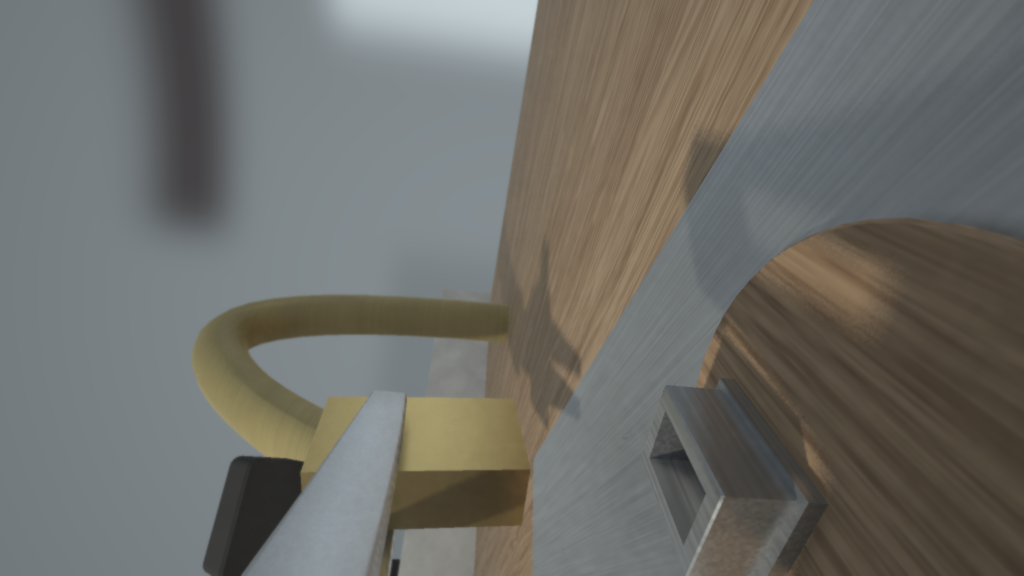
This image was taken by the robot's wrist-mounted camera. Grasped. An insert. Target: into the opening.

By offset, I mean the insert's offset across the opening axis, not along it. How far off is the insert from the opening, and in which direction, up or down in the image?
1 mm up

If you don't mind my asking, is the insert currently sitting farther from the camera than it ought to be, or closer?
farther

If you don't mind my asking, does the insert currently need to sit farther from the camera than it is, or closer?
closer

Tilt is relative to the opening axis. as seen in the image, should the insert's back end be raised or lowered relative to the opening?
it should be raised.

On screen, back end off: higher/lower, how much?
Lower, 4.3°

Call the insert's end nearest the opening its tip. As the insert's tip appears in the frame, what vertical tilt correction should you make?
Tip tilted down

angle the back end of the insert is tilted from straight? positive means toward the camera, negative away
+3.1°

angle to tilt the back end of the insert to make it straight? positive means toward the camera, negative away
-3.1°
